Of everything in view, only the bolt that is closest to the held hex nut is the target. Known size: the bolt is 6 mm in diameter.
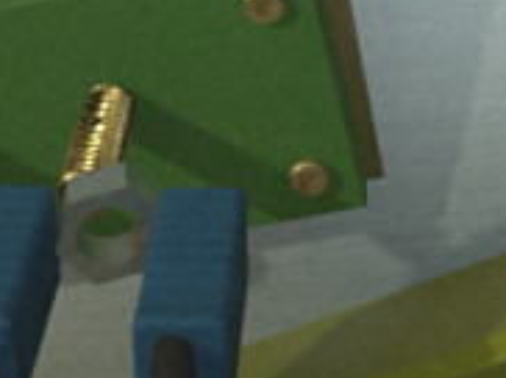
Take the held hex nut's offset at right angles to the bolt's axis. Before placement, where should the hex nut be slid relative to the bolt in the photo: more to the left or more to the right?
It should be slid more to the left.
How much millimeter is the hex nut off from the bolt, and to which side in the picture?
3 mm to the right
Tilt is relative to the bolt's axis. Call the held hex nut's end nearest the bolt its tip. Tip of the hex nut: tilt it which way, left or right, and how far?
10.0° to the right
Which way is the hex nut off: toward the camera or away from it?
Toward the camera, 2 mm.
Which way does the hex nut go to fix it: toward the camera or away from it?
Away from the camera, 2 mm.
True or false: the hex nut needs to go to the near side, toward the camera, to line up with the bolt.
False
